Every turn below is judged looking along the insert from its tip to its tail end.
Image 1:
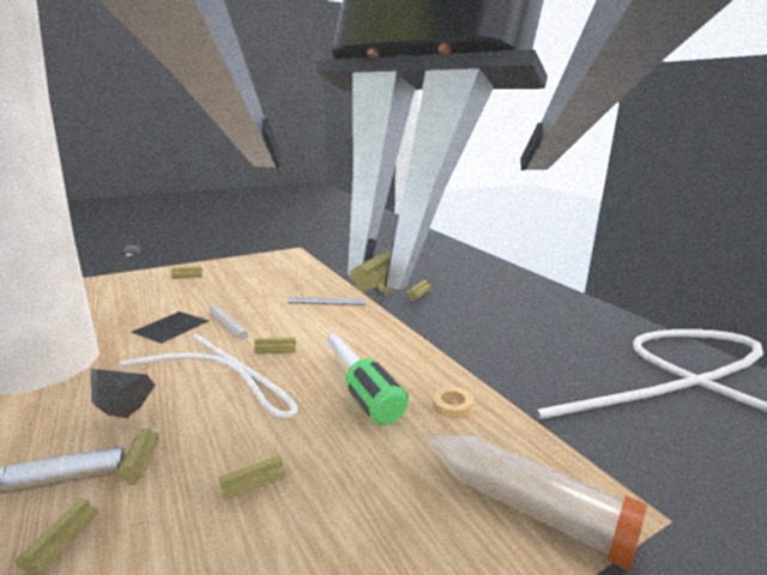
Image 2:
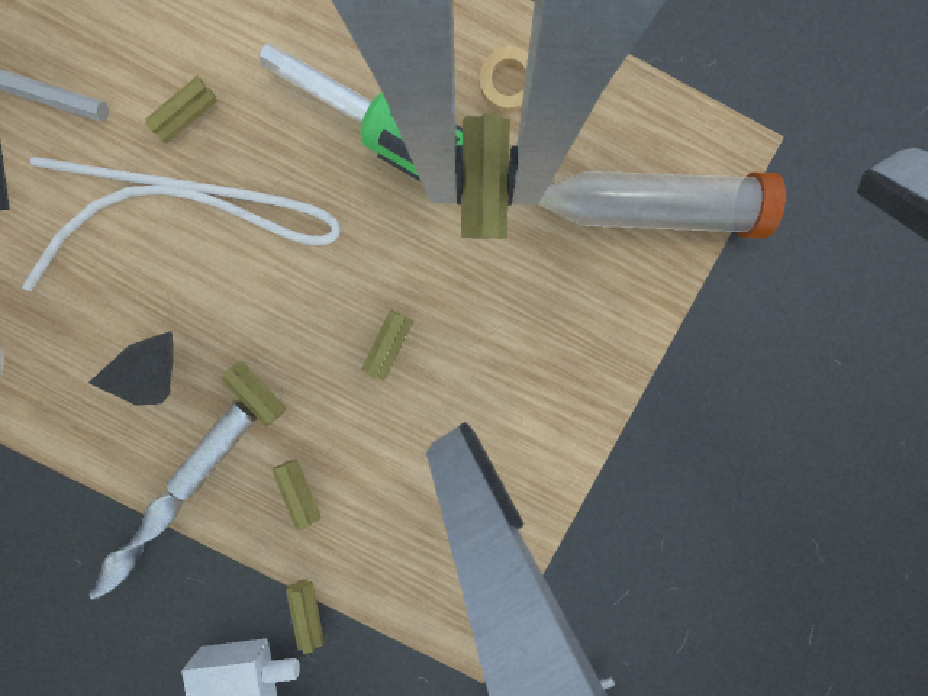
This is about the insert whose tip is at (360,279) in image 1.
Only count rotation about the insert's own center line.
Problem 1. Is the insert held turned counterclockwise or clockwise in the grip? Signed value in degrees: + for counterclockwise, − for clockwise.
-15
